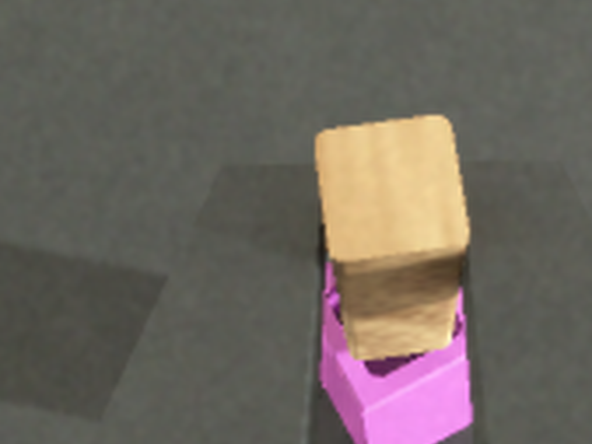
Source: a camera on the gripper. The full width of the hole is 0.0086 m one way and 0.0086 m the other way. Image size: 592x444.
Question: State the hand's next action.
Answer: Twist the gripped object 21° counterclockwise, as seen from its top. Then slide it straight in.
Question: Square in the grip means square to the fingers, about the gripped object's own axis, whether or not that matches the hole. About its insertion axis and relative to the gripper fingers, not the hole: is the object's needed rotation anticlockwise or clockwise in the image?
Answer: clockwise
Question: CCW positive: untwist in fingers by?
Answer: -7°
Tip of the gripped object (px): (394, 304)
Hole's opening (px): (394, 310)
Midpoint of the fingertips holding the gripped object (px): (391, 188)
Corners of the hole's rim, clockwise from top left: (323, 290), (414, 242), (465, 330), (373, 381)
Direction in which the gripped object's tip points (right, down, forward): [0.01, 0.30, 0.95]
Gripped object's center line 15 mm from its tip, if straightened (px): (393, 254)
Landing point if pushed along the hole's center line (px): (394, 310)
